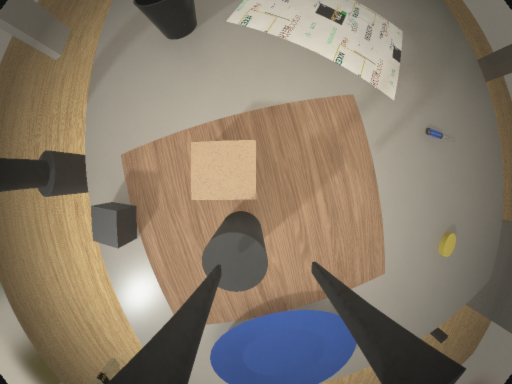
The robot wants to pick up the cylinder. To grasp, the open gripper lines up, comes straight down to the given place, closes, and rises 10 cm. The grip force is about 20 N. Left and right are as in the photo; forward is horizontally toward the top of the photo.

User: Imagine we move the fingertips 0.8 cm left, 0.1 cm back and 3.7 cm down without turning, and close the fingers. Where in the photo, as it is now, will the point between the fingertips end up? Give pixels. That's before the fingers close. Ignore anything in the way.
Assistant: [255, 251]

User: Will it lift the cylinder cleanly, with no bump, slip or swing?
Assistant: No.

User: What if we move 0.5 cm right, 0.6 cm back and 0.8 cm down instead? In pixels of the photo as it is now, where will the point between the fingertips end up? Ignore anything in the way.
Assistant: [273, 272]

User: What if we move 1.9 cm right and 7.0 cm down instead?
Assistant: [279, 240]
